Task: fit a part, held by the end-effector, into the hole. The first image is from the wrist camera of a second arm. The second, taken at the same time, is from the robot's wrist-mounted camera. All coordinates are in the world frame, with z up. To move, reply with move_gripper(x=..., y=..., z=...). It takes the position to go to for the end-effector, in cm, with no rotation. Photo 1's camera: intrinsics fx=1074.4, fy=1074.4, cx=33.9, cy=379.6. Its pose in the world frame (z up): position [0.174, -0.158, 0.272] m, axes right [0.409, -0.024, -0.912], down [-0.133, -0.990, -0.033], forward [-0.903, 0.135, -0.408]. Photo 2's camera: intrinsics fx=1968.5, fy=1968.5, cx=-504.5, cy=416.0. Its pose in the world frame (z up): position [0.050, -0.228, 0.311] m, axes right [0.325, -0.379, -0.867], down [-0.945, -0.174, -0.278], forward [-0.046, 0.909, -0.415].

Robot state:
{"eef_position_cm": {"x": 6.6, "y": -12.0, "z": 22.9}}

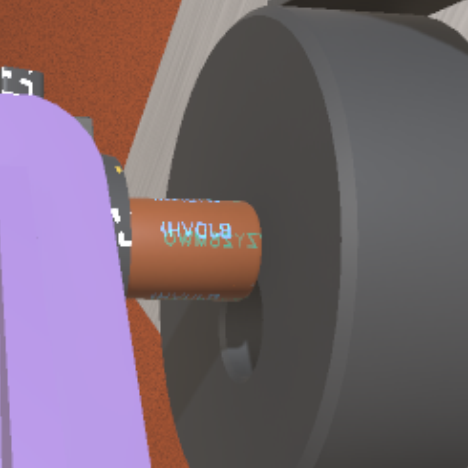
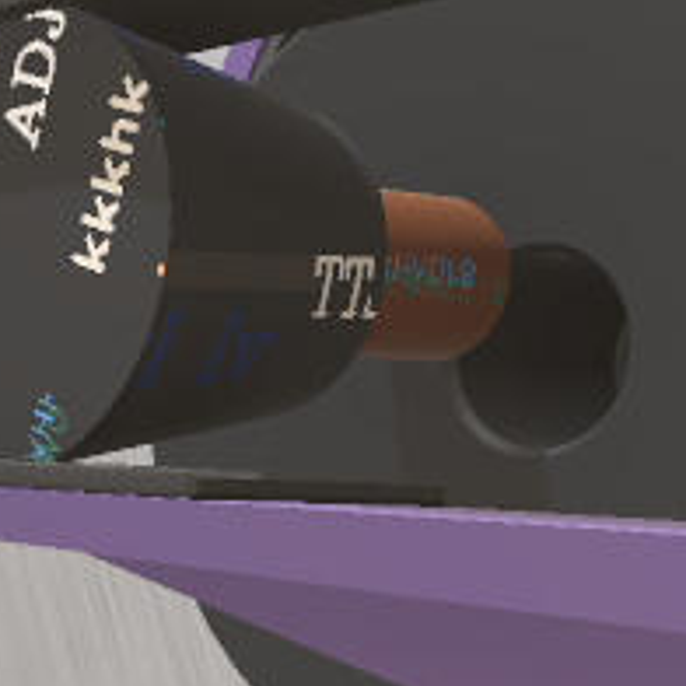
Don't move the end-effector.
move_gripper(x=6.6, y=-12.0, z=22.9)
